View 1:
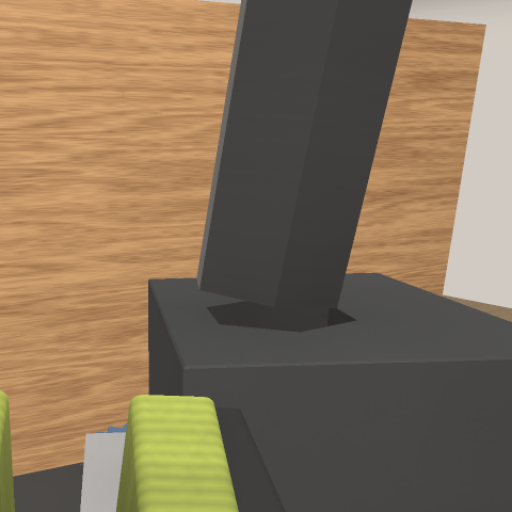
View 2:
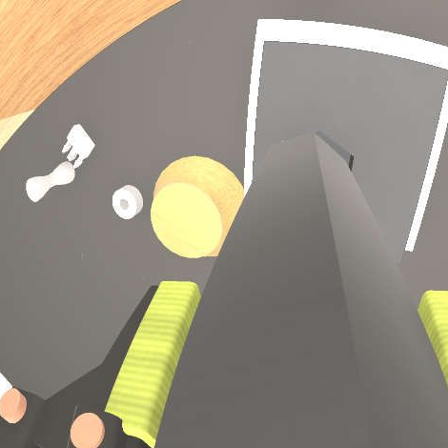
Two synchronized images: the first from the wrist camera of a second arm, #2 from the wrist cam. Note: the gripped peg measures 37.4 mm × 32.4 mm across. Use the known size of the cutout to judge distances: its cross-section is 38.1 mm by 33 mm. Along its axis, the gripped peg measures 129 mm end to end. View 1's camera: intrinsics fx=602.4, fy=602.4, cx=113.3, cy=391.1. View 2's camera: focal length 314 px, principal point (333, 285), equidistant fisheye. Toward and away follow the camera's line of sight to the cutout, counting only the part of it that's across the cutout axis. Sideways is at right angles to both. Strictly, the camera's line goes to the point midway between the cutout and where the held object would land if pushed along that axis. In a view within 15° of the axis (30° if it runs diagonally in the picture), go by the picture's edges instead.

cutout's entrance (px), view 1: (277, 313)
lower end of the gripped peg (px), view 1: (262, 292)
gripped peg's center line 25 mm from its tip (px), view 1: (283, 187)
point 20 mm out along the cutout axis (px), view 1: (282, 232)
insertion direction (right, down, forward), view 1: [0.03, 0.94, 0.34]
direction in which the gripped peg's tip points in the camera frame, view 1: [-0.11, 0.93, 0.34]
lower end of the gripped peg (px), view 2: (303, 172)
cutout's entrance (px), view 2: (314, 171)
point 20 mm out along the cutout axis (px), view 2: (308, 183)
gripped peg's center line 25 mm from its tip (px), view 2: (303, 190)
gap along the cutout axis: 5.5 mm
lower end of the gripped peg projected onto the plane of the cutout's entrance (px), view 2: (305, 169)
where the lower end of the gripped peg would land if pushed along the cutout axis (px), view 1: (261, 313)
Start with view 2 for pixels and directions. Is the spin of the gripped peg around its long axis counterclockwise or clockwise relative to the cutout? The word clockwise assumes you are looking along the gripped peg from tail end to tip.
clockwise
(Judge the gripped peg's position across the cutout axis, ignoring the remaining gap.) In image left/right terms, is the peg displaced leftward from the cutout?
Yes
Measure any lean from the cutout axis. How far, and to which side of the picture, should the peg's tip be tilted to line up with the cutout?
8° to the right
